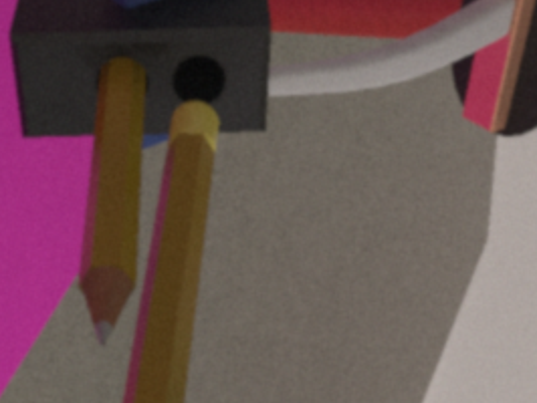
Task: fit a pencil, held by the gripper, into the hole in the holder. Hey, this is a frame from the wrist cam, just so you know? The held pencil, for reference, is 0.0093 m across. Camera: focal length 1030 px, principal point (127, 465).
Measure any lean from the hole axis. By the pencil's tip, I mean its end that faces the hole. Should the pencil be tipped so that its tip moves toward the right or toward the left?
Its tip should move toward the left.

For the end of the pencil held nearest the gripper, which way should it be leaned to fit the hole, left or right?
right

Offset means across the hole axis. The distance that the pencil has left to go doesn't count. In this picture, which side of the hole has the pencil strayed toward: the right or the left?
It has strayed toward the left.

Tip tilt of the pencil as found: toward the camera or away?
As found, the tip is tilted 2° toward the camera.

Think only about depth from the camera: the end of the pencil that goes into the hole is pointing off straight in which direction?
Toward the camera

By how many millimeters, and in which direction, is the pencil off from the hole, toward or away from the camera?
3.9 mm away from the camera

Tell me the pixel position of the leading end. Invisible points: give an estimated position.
(195, 120)

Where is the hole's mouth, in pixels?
(198, 81)

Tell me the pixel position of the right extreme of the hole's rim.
(225, 79)

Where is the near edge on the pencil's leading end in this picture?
(195, 103)

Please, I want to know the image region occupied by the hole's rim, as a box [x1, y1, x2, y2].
[172, 55, 225, 105]

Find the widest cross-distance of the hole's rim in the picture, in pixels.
54

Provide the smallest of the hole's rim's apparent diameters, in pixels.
50

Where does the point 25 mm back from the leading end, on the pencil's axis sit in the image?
(184, 194)

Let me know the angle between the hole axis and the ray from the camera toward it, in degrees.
27

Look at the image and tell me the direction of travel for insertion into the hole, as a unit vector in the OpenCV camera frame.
[0.03, -0.73, 0.68]

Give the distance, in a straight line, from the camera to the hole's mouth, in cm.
22.2 cm

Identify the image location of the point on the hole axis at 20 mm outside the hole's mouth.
(200, 131)

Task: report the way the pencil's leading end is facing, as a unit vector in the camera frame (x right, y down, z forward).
[0.12, -0.76, 0.64]

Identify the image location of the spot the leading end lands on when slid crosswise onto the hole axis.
(199, 101)

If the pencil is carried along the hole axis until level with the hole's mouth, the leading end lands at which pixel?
(195, 99)
